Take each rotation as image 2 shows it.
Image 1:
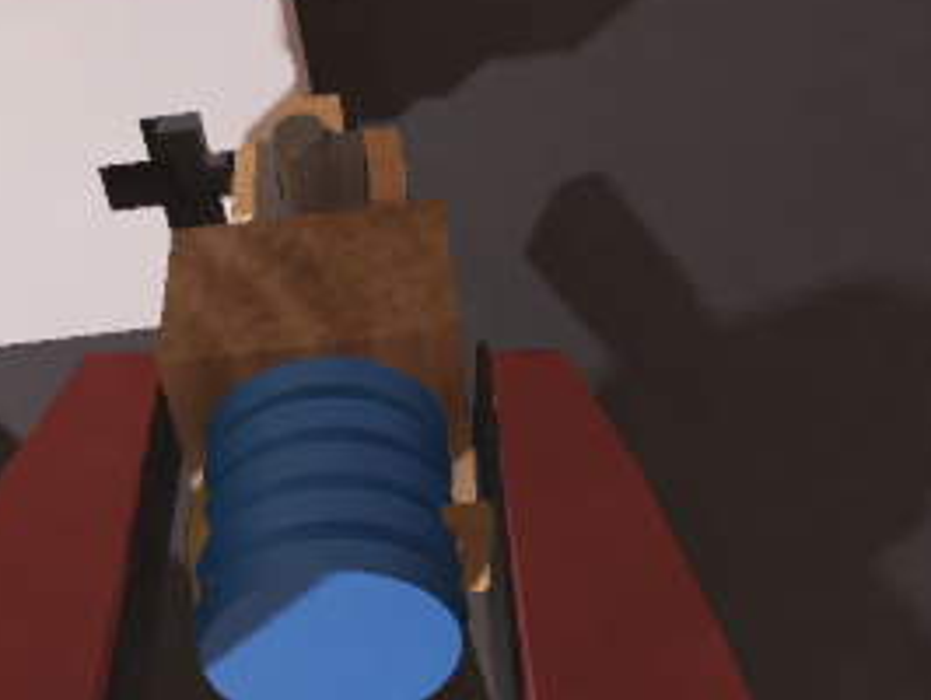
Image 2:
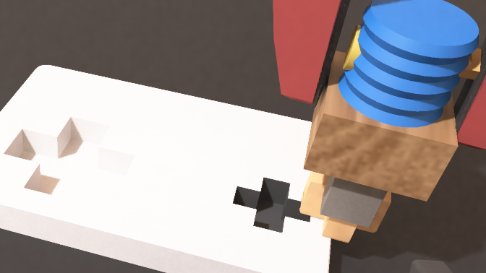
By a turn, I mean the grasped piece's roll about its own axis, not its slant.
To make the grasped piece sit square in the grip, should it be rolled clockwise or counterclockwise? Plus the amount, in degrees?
7° clockwise

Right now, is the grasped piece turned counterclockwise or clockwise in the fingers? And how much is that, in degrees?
7° counterclockwise
